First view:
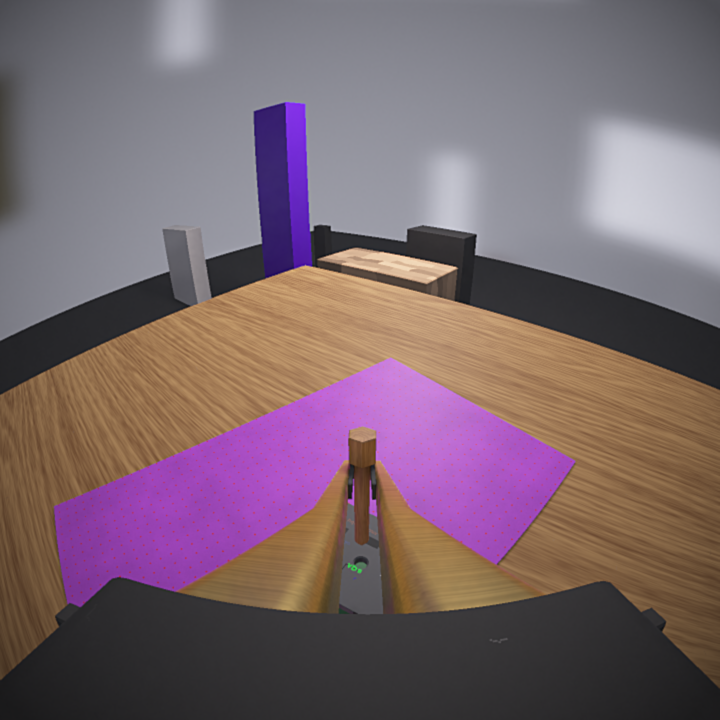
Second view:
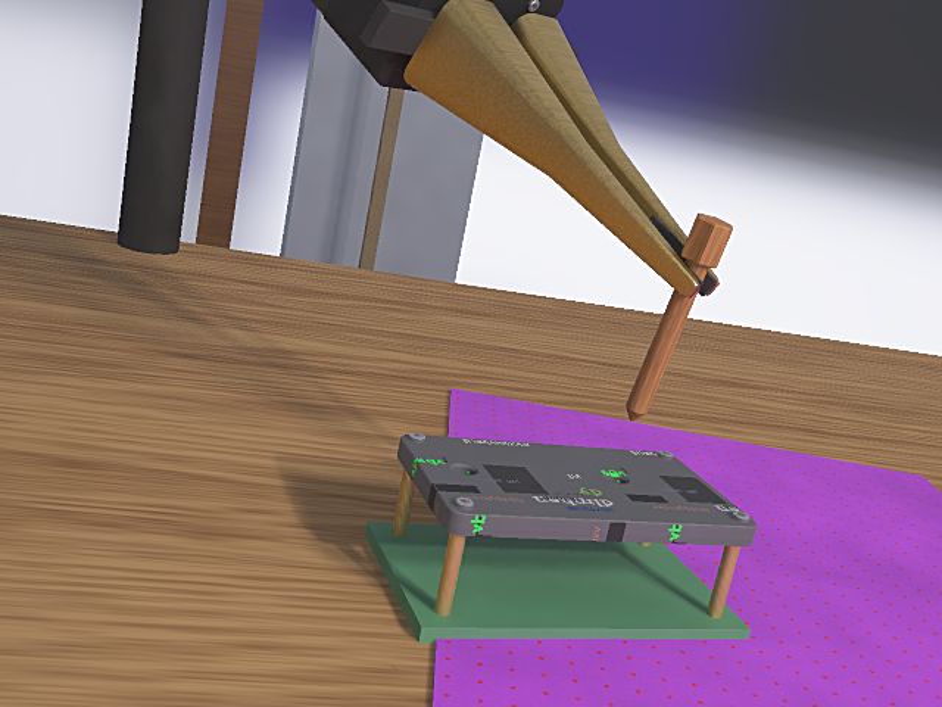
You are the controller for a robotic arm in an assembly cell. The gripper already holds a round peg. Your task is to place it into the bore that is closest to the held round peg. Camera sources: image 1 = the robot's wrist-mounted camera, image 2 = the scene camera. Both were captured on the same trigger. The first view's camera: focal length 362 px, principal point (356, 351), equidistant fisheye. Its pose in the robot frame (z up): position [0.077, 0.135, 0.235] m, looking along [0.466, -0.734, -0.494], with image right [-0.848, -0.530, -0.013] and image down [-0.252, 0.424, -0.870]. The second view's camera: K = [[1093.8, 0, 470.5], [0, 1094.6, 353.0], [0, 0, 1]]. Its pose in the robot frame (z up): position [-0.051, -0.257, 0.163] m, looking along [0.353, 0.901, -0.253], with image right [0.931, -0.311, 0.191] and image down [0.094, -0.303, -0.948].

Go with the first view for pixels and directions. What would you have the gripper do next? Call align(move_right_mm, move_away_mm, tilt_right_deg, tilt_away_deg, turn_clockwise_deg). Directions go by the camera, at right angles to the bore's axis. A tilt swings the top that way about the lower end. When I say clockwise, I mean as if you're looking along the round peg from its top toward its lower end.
align(-0.5, -0.5, -1, -10, 0)
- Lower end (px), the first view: (361, 544)
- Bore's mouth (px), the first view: (360, 562)
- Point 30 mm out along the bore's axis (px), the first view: (360, 537)
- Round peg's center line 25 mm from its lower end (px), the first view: (361, 512)
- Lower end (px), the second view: (631, 420)
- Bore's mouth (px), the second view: (616, 478)
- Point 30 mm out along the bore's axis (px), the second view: (636, 395)
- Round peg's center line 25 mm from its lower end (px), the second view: (659, 354)
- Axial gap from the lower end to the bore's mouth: 21.5 mm
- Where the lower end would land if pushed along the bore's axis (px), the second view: (616, 479)
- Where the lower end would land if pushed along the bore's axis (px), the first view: (361, 562)

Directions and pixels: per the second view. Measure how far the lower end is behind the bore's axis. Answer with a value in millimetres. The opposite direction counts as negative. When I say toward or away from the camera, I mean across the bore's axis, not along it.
-0.7

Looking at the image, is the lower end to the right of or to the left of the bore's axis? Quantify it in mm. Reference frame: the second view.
0.2 mm right
